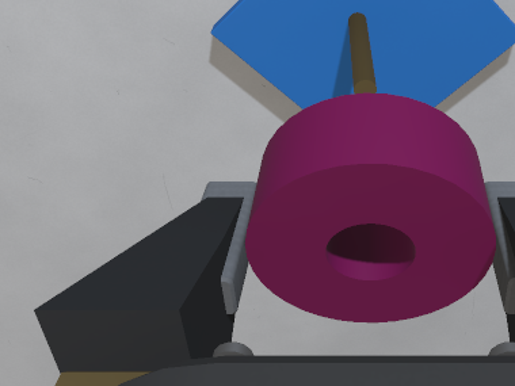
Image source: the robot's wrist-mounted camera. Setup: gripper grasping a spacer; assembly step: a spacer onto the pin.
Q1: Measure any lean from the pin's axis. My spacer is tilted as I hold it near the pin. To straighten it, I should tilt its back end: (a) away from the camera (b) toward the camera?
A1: b
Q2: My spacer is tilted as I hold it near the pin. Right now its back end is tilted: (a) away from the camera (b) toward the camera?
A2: a
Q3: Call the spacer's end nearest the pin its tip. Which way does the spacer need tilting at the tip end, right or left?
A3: Left
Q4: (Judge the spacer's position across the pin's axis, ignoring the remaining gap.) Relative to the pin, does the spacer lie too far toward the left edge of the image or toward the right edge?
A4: It lies too far toward the left edge.
